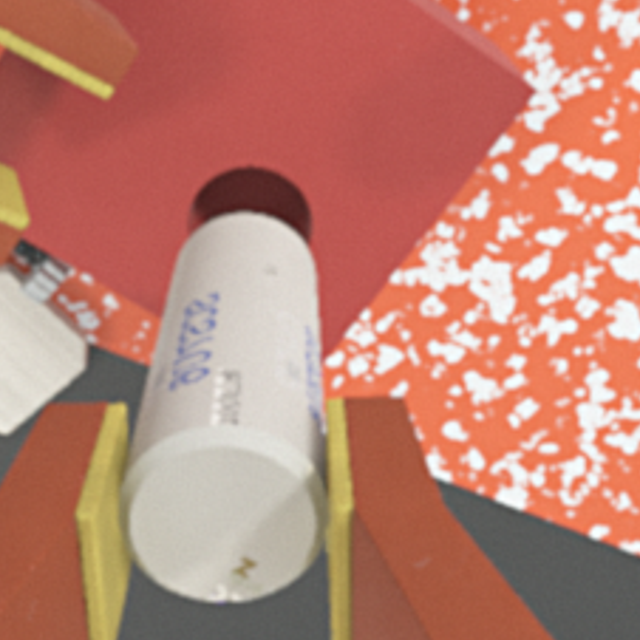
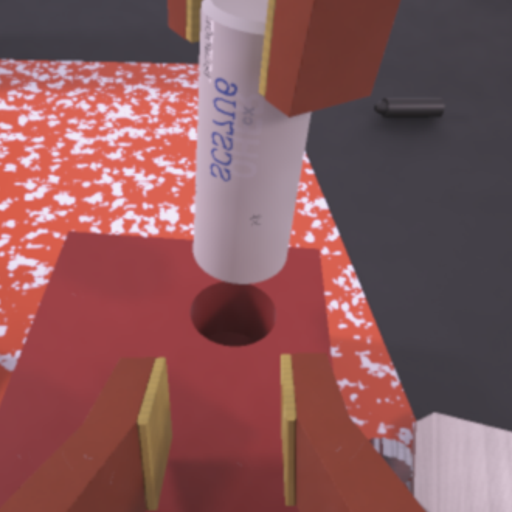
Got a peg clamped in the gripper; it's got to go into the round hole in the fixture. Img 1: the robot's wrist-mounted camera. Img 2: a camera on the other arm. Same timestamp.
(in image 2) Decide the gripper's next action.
It's lined up and straight, so push it straight in.
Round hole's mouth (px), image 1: [250, 225]
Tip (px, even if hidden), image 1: [245, 275]
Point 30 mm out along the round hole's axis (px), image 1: [244, 289]
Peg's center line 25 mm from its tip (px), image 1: [239, 341]
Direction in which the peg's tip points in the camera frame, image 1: [-0.03, -0.32, 0.95]
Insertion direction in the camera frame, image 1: [-0.03, -0.32, 0.95]
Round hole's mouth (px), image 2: [233, 312]
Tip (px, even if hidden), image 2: [239, 254]
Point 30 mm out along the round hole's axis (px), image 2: [241, 237]
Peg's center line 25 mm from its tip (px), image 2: [247, 181]
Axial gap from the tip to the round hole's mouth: 24 mm
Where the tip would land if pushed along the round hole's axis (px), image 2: [234, 311]
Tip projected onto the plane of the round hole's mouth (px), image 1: [250, 226]
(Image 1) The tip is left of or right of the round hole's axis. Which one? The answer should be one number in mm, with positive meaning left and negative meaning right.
0
